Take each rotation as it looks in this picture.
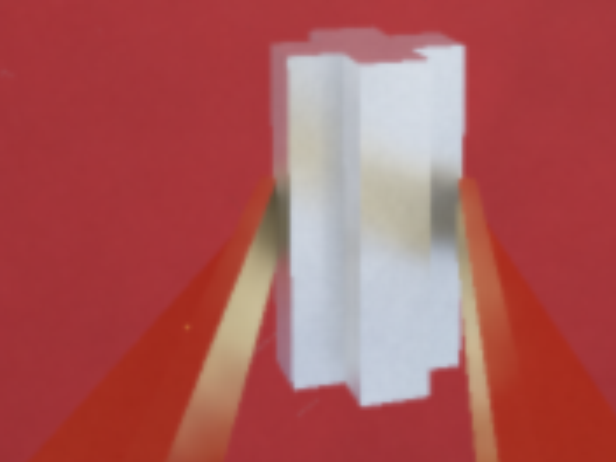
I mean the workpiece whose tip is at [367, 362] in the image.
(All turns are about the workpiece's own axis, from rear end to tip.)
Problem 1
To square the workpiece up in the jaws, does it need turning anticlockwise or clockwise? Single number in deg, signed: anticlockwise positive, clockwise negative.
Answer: -20
